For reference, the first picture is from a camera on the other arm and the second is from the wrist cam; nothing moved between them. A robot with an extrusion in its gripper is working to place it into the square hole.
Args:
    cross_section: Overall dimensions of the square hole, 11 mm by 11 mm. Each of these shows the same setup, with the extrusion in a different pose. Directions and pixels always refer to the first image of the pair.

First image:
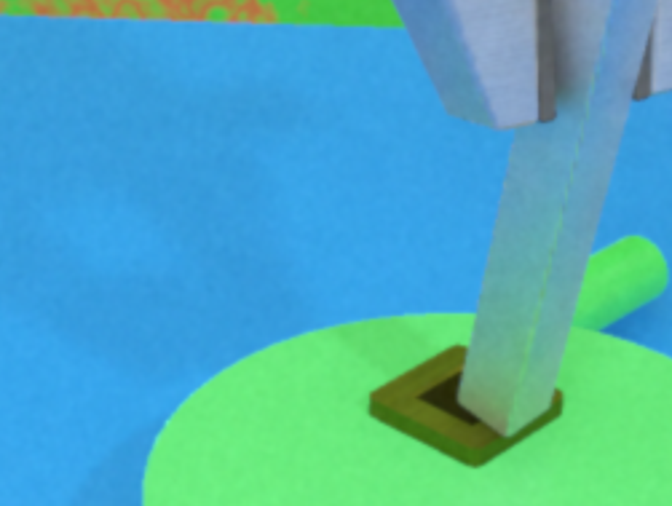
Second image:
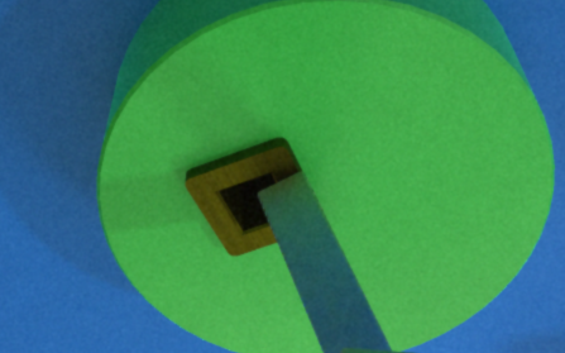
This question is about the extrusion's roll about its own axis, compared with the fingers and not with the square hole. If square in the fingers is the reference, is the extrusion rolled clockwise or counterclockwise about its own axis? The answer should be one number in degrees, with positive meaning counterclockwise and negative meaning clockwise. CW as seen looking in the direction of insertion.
17
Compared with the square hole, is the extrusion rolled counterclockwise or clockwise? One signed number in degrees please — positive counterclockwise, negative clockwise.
-1
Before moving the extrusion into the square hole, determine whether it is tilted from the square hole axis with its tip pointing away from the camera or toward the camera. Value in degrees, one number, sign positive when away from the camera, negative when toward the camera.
13

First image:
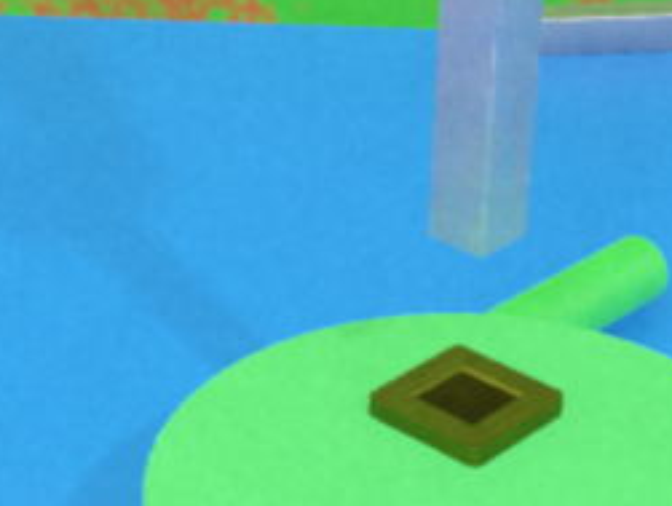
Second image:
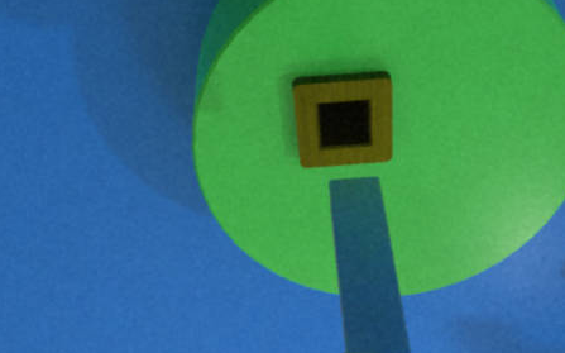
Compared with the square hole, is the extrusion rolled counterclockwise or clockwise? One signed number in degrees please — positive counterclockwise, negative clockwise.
0
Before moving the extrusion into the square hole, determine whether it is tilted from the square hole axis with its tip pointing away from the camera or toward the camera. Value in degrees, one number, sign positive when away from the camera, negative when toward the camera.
0

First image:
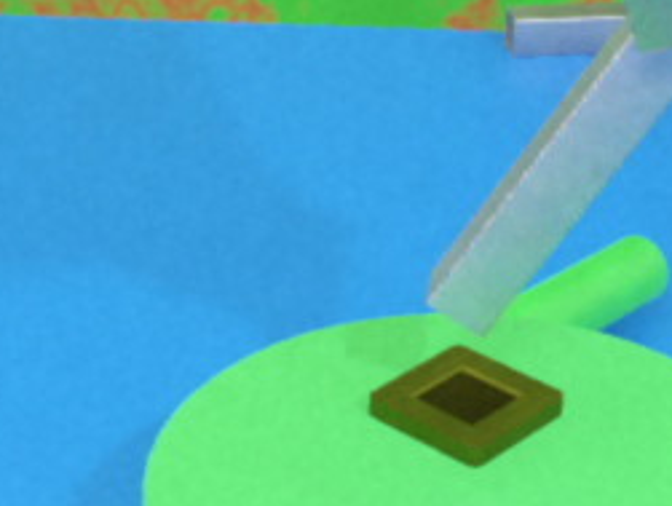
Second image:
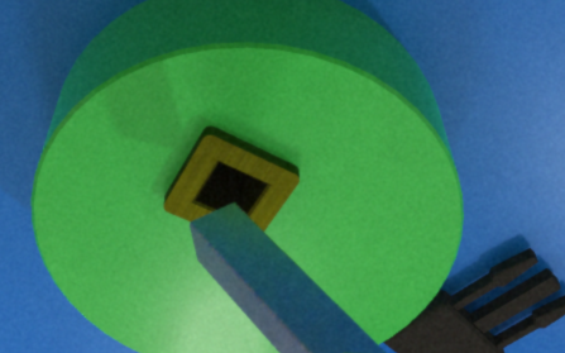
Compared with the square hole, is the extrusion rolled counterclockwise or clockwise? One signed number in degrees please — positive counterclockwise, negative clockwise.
35
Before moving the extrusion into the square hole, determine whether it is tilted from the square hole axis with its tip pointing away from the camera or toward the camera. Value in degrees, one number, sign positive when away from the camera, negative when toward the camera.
2

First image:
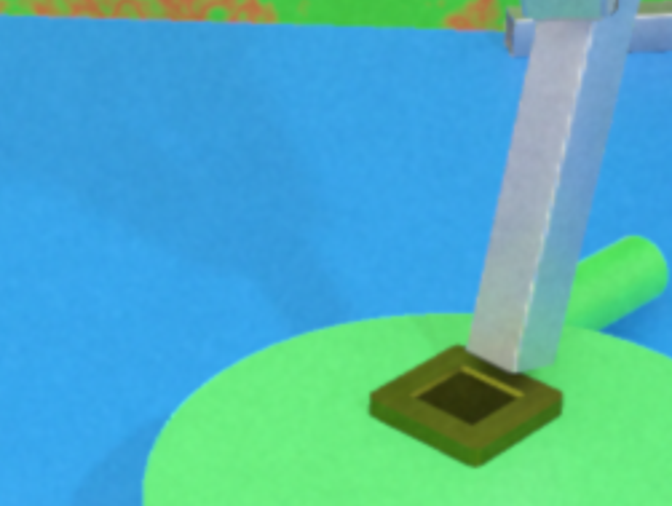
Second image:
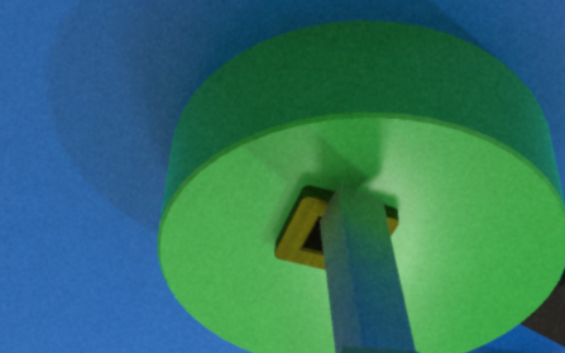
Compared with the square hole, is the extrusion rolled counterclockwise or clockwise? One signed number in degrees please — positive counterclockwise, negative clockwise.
-4
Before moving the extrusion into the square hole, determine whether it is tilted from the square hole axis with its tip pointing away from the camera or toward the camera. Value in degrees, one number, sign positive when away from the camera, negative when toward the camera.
-11

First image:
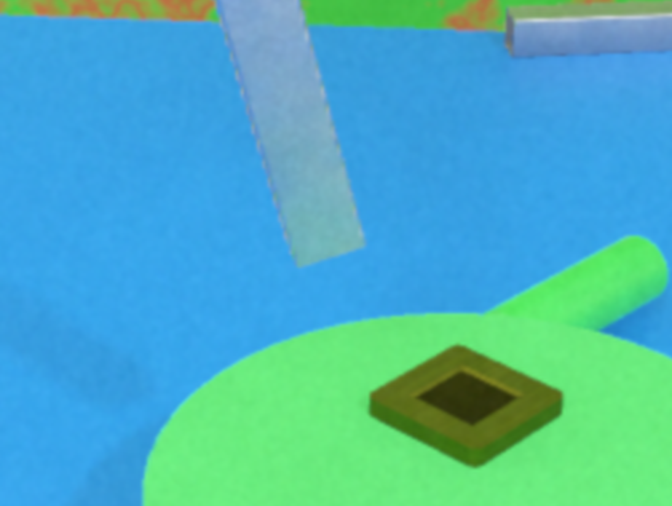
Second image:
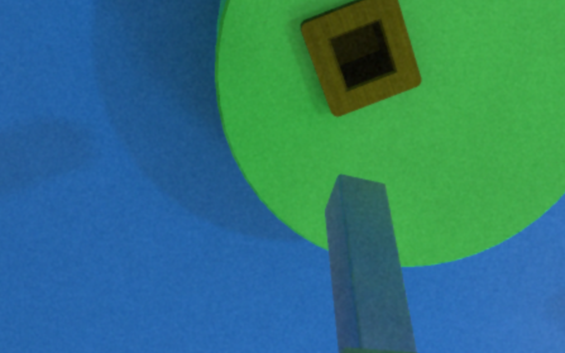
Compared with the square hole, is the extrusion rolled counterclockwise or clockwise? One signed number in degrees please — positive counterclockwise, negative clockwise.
-36
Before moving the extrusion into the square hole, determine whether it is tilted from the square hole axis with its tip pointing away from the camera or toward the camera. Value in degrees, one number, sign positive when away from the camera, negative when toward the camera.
6

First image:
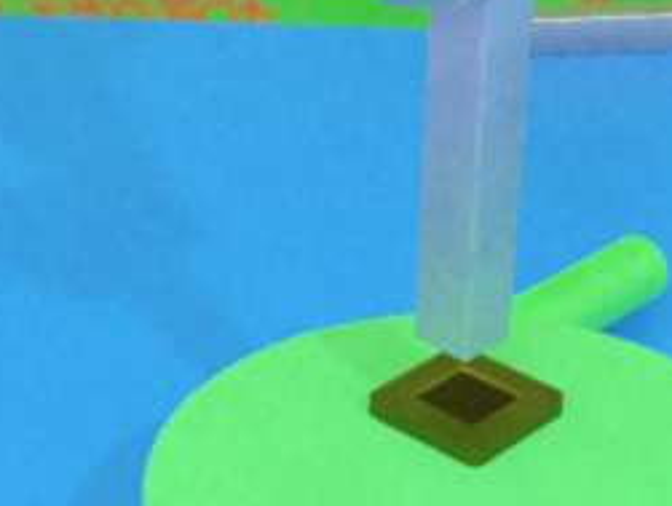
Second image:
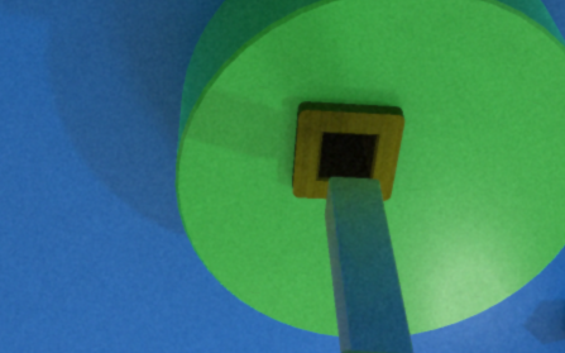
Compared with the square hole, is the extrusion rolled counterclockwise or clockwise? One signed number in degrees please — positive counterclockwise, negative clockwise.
-1
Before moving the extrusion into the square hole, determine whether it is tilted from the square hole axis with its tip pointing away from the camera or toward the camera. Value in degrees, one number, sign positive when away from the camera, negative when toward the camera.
0
